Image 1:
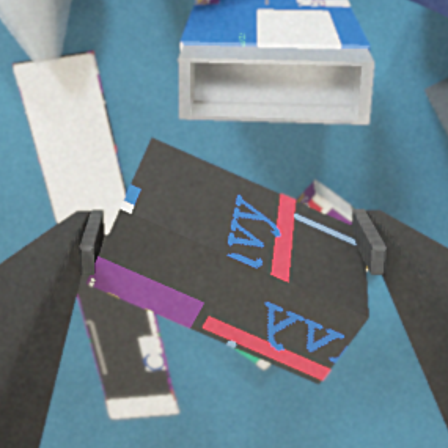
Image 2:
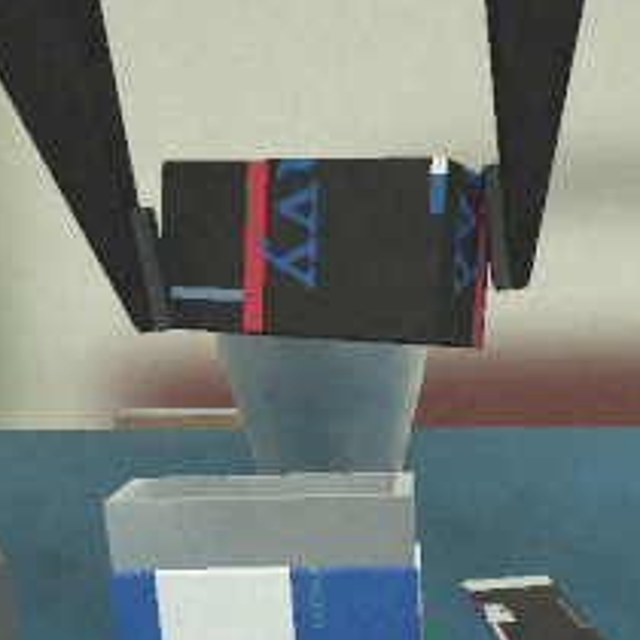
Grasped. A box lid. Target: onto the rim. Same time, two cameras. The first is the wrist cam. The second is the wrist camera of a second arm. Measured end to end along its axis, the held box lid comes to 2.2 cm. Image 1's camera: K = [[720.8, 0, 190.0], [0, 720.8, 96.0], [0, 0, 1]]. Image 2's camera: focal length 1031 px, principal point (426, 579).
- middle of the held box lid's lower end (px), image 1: (239, 217)
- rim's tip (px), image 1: (274, 91)
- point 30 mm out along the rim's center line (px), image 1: (278, 155)
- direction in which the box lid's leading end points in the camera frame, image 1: [0.18, -0.45, 0.88]
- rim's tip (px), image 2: (265, 486)
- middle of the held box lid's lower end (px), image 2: (321, 338)
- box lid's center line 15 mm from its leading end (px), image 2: (326, 227)
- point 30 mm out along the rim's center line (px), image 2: (246, 242)
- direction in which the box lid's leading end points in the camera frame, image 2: [-0.07, 0.98, 0.21]
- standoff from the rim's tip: 16.7 mm
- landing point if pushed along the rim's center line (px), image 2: (328, 454)
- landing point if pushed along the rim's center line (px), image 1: (241, 176)

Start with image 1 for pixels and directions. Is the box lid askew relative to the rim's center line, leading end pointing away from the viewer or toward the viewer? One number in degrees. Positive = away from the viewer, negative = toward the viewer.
-6.3

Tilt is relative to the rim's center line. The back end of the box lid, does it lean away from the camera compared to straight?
Yes

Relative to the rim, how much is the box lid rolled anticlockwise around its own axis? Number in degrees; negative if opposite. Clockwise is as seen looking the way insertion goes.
-23.0

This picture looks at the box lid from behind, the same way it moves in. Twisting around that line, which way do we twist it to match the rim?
Counterclockwise.

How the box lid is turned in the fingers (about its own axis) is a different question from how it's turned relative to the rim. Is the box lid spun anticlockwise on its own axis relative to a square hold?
no

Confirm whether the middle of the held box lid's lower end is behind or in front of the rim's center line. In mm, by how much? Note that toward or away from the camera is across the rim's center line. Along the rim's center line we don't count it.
19.0 mm behind

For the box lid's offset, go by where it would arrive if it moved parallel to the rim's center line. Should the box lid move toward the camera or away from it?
toward

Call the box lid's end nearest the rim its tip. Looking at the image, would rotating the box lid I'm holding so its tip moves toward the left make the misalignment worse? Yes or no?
No

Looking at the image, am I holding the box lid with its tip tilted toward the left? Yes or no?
No
